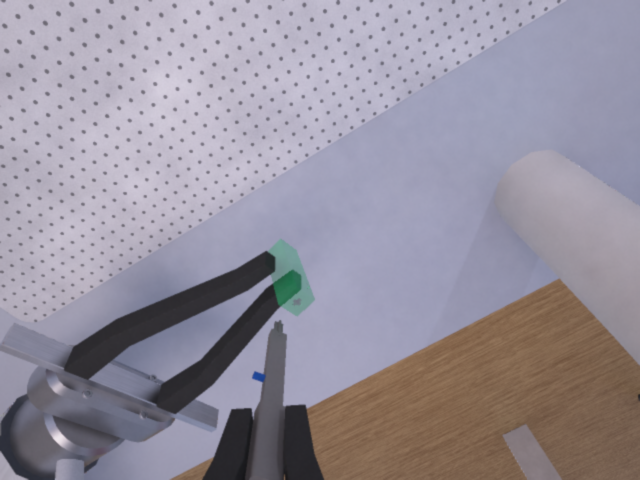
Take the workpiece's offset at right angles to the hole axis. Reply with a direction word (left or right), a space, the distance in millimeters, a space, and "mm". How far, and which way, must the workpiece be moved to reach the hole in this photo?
right 9.3 mm

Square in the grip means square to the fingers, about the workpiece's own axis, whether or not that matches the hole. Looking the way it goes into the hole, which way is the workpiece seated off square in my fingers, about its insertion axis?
Clockwise

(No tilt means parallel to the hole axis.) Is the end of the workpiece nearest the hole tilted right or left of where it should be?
right

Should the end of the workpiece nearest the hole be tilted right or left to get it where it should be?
left

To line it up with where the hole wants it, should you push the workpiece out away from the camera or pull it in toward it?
Pull in

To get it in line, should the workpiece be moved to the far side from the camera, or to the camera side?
To the camera side, 7.2 mm.

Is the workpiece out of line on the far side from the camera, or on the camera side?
On the far side from the camera, 7.2 mm.

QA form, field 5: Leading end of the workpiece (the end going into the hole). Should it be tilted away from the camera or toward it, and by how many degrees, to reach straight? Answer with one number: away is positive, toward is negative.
-13°
